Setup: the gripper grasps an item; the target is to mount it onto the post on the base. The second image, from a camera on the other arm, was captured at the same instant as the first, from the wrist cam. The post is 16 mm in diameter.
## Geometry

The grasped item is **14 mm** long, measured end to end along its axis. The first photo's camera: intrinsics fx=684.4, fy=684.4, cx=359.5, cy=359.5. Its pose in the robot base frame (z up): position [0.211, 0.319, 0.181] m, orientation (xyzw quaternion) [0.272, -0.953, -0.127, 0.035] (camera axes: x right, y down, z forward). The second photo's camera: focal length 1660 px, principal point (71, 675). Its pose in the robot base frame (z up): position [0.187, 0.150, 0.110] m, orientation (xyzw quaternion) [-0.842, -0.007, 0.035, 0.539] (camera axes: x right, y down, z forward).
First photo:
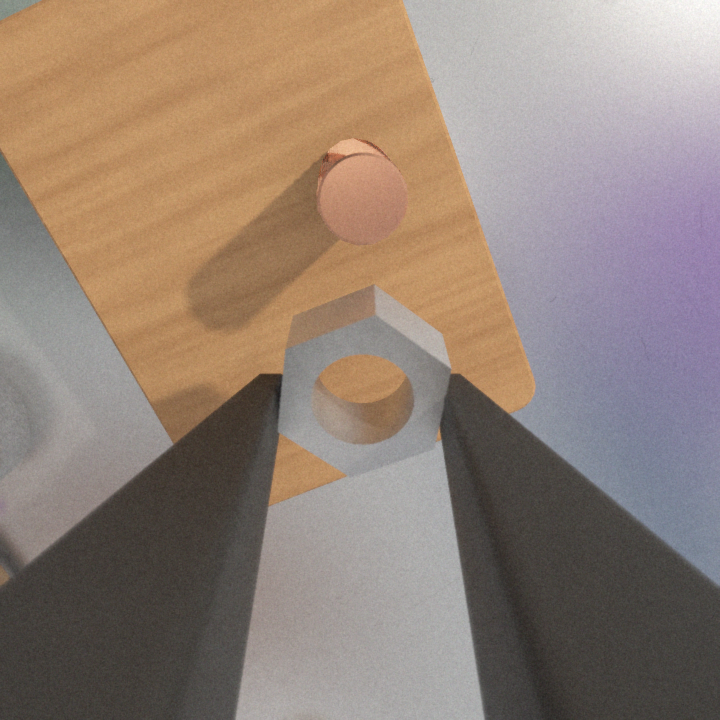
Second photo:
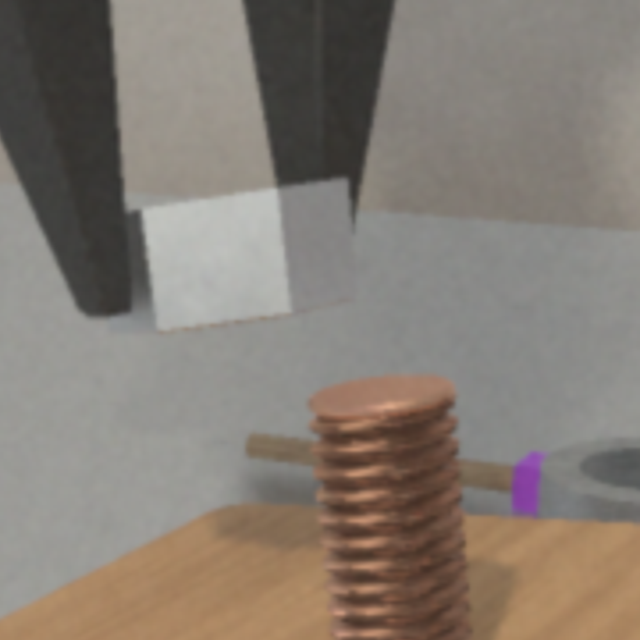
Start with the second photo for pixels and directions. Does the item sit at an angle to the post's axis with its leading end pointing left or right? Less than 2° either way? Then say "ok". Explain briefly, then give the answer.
Leading end at (232, 316)
10 mm back along its center line: (222, 229)
If it were straight, that would be at (222, 230)
The difference has a component of 0.9 px left
At about 8.67 px/mm, that's 0.9 / 8.67 = 0.1 mm
Its tail end leans asin(0.1 / 10) = 1° that way, so its leading end points right
So: ok
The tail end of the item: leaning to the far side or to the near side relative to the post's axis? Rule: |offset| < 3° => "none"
Far side
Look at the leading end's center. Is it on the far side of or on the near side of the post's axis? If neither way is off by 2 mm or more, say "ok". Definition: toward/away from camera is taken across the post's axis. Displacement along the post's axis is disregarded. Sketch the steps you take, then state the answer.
Leading end at (232, 316), post at (380, 390)
Gap along the axis ≈ 6.1 mm
Pushed straight on, it lands at (238, 368)
Its miss has a component of 39.1 px to the far side
Scale that way ≈ 1.74 px/mm
Offset = 39.1 / 1.74 = 22.5 mm
So: Far side
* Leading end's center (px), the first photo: (362, 362)
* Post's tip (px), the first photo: (363, 199)
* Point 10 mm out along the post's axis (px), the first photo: (366, 209)
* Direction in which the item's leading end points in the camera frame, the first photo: [0.00, -0.44, 0.90]
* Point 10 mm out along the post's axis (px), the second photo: (372, 294)
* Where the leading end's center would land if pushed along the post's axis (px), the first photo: (360, 350)
